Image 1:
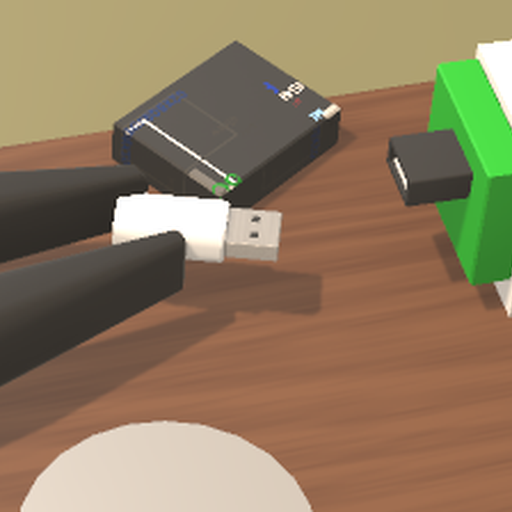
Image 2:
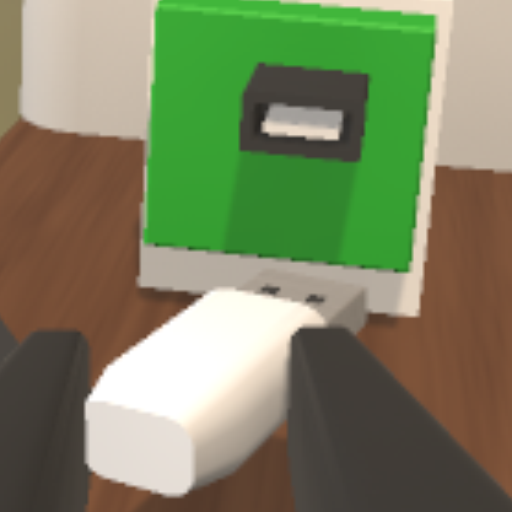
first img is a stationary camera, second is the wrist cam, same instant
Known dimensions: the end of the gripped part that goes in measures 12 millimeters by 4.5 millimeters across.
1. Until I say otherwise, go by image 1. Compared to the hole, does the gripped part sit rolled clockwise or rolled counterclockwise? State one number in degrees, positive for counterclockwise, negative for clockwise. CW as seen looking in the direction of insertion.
4

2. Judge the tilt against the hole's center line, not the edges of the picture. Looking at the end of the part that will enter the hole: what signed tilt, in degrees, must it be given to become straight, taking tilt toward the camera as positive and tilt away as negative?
-15°

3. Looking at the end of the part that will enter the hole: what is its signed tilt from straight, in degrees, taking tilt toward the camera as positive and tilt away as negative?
15°

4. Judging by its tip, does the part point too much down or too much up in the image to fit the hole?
down

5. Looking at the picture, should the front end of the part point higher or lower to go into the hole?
higher

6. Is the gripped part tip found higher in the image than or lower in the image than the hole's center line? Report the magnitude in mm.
10.6 mm lower

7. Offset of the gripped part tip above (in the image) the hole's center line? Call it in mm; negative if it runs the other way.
-10.6

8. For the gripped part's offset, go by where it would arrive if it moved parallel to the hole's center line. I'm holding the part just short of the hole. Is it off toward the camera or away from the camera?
It's off away from the camera.

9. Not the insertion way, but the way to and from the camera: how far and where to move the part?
4.5 mm closer to the camera
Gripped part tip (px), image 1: [279, 236]
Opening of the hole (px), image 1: [398, 171]
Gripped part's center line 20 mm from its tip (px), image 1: [191, 228]
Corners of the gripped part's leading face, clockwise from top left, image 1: [282, 211], [281, 226], [277, 262], [278, 247]
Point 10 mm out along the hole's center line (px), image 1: [355, 178]
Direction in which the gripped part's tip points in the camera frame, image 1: [1.00, 0.09, 0.01]
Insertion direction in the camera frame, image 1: [0.95, -0.14, 0.27]
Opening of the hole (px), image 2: [301, 126]
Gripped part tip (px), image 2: [315, 295]
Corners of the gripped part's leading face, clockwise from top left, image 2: [265, 266], [367, 286], [366, 325], [264, 304]
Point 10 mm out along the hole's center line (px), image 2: [294, 149]
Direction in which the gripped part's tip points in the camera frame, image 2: [0.45, -0.24, 0.86]
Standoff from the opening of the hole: 28.3 mm
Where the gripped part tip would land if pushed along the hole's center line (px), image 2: [331, 209]
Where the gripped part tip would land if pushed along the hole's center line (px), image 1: [399, 219]
